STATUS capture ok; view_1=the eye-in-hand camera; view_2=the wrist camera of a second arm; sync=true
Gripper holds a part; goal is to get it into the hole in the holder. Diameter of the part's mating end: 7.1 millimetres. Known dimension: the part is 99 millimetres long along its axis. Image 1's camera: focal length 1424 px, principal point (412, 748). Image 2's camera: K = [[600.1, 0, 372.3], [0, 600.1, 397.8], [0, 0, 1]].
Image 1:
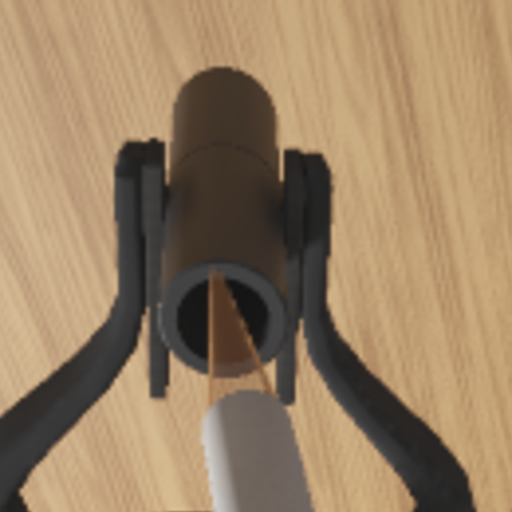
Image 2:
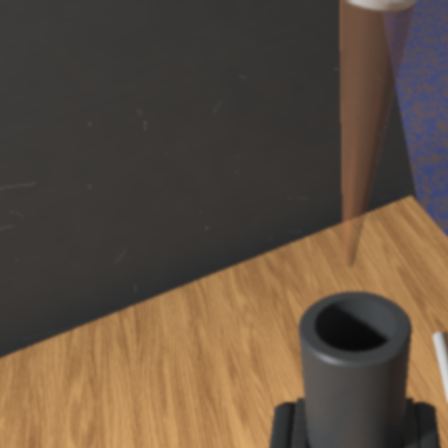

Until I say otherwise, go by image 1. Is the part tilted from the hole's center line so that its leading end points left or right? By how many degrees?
Left, 6°

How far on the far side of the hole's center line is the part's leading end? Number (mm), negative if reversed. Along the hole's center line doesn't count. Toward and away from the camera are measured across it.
-7.4

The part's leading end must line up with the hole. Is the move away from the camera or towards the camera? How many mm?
Away, 7.4 mm

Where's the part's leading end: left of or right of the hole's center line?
Left

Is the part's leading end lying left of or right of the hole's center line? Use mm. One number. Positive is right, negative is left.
-0.9
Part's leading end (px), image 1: (215, 275)
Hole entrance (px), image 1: (223, 322)
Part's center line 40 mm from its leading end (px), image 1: (260, 490)
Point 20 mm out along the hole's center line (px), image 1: (223, 419)
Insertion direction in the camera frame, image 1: [-0.09, -0.70, 0.70]
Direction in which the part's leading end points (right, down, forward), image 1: [-0.19, -0.69, 0.70]
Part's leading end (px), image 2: (348, 263)
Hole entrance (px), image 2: (355, 324)
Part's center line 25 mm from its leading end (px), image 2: (371, 52)
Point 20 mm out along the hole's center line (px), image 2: (355, 173)
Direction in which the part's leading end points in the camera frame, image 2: [-0.12, 0.68, 0.72]
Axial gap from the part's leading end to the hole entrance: 4.0 mm
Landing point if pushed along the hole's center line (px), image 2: (348, 288)
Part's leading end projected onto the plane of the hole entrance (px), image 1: (215, 258)

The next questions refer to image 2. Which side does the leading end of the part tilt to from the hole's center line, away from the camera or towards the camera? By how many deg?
Towards, 1°

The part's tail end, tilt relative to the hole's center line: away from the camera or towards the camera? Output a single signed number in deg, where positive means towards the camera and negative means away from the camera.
-1

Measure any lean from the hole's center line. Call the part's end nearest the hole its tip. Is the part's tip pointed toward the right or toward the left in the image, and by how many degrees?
Toward the left, 6°
